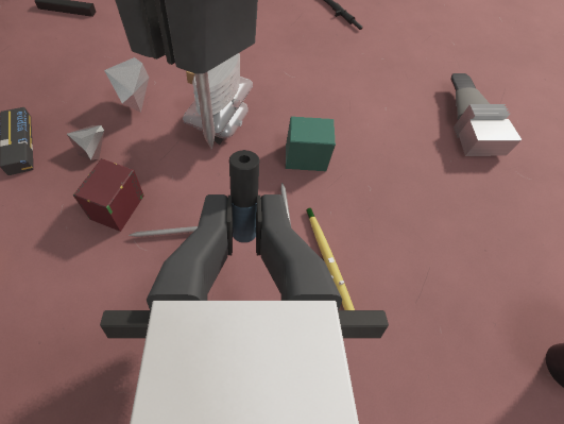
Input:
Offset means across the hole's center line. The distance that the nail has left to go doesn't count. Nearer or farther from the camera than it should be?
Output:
nearer

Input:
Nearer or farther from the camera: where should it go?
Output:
farther

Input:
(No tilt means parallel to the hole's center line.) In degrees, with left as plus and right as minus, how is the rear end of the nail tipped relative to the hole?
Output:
+2°

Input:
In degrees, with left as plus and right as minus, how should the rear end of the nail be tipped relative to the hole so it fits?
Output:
-2°

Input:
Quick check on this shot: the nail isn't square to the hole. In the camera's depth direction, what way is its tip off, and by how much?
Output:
Toward the camera, 2°

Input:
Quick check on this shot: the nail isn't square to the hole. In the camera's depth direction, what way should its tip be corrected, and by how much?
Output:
Away from the camera, 2°

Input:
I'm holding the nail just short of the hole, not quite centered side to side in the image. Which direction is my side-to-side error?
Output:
Leftward.

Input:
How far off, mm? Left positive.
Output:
11.2 mm
